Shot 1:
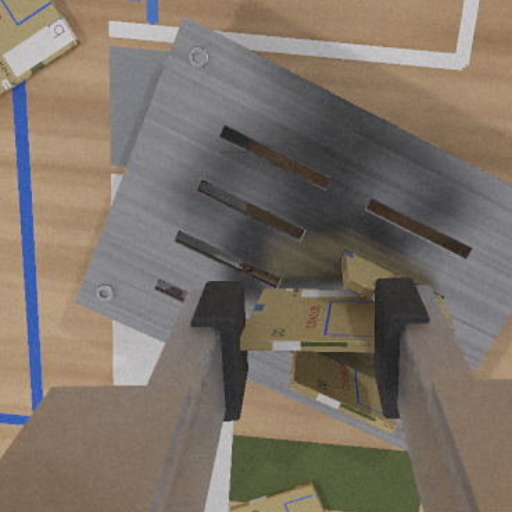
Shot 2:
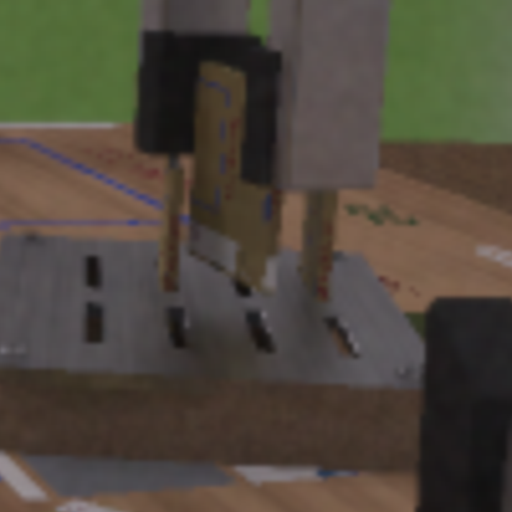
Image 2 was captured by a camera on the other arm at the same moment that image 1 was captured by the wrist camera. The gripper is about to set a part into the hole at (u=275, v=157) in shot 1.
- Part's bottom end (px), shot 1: [319, 293]
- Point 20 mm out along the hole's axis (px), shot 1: [268, 174]
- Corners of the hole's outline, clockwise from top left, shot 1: [224, 125], [330, 178], [325, 189], [219, 136]
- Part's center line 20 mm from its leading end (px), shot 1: [311, 323]
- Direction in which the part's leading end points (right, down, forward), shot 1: [0.09, -0.35, 0.93]
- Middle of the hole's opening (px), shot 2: [94, 321]
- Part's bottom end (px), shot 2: [229, 273]
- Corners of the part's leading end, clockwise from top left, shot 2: [185, 253], [197, 252], [274, 294], [263, 295]
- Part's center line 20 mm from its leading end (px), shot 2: [238, 150]
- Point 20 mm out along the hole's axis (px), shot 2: [101, 187]
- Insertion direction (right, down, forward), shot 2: [-0.05, 0.95, 0.32]
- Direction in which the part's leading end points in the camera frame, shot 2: [-0.05, 0.92, 0.38]
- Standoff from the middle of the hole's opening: 3.9 mm
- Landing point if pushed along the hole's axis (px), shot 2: [227, 296]
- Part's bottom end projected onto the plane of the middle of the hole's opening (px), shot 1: [319, 287]
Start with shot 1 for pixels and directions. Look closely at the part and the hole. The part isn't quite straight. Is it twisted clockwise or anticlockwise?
anticlockwise
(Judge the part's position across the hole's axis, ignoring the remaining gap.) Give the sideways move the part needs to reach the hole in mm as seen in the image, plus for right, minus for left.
-9.4 mm
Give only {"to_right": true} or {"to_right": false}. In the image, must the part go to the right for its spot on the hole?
{"to_right": false}
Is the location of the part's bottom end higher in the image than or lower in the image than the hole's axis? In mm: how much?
28.1 mm lower
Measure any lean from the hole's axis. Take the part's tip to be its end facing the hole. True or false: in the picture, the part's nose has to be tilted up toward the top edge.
True
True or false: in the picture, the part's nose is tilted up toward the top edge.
False
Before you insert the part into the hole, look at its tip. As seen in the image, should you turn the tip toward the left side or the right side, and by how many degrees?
The left side, 4 degrees
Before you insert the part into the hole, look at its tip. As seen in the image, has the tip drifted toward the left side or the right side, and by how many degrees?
The right side, 4 degrees
